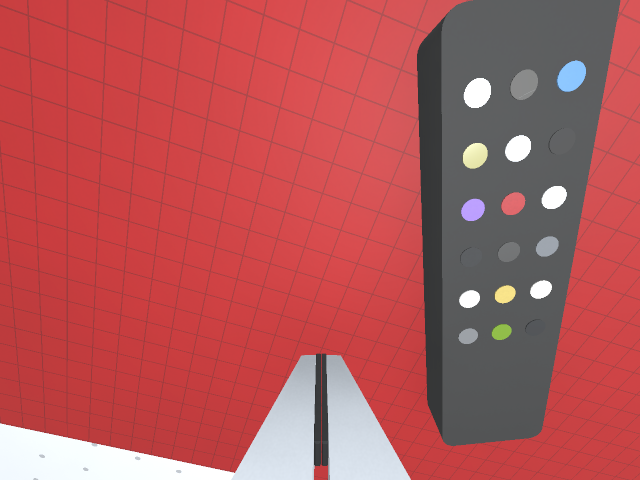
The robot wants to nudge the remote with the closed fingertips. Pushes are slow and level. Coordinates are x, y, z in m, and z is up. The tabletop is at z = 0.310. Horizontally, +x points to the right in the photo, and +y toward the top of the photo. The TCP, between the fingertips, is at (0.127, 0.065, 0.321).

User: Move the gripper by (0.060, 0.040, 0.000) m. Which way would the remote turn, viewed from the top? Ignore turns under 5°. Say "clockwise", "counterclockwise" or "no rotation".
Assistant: no rotation
